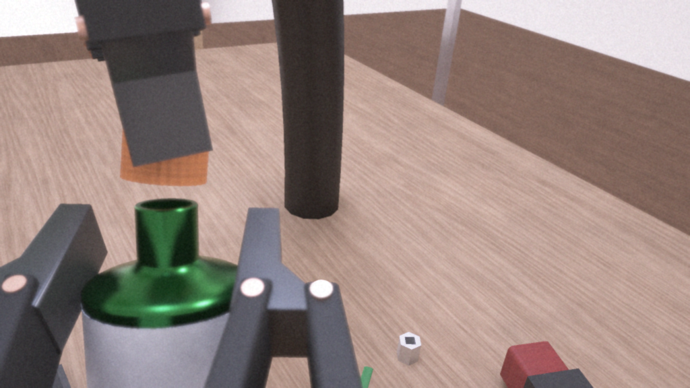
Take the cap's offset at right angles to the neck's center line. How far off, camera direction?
8.3 mm too far from the camera.
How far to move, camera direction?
8.3 mm toward the camera.
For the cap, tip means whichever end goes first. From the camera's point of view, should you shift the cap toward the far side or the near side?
The near side
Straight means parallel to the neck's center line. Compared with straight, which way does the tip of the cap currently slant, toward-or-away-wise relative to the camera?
Toward the camera
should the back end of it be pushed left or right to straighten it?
left
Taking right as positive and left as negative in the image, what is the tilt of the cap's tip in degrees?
-5°
